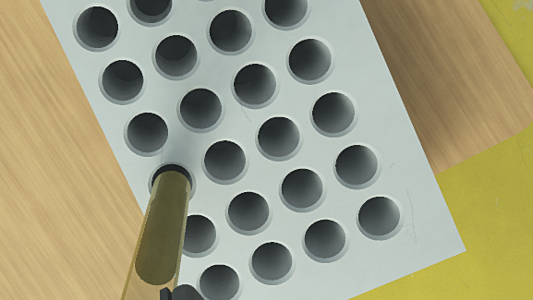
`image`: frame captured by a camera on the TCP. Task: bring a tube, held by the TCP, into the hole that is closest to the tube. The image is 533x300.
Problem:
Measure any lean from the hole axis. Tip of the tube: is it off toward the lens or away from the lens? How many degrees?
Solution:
Toward the lens, 4°
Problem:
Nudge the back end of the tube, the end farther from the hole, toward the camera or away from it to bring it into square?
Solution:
Toward the camera
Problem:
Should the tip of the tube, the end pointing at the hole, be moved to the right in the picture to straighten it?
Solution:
No
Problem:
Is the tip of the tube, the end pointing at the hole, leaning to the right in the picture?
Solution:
Yes
